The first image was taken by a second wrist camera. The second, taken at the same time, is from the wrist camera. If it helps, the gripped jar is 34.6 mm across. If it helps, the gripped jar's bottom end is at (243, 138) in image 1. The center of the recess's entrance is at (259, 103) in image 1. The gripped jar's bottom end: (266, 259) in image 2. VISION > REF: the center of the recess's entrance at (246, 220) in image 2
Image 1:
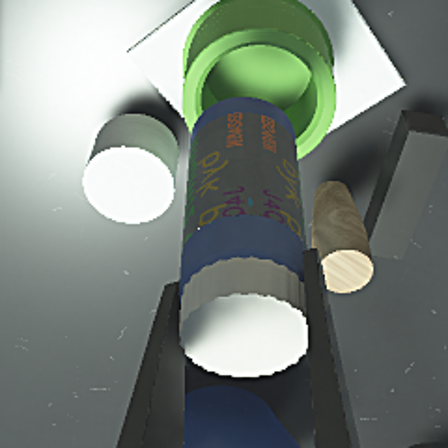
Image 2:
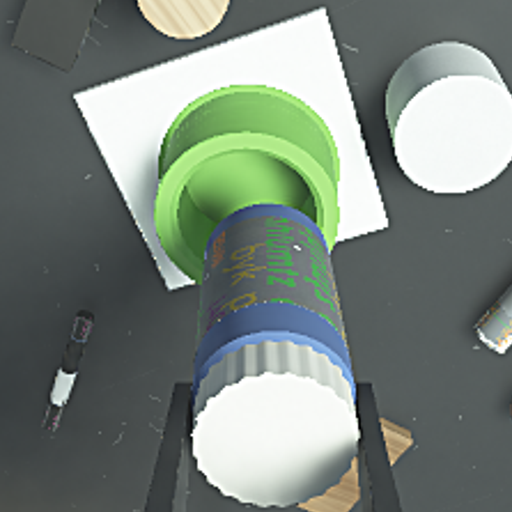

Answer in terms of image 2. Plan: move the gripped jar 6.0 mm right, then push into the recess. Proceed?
Not yet. That move goes the wrong way. Tilt the gripped jar's tail end 6.2° away from the camera, pivoting on its leading end. Move the gripped jar 6.0 mm left. Then push it straight in.
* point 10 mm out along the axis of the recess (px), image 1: (259, 117)
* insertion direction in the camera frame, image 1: [0.00, -0.61, 0.79]
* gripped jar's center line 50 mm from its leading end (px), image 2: (271, 353)
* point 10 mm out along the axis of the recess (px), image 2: (246, 237)
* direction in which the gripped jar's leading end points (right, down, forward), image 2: [-0.03, -0.52, 0.85]
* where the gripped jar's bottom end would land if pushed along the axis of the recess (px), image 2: (267, 220)
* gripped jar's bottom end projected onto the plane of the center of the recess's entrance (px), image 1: (243, 108)
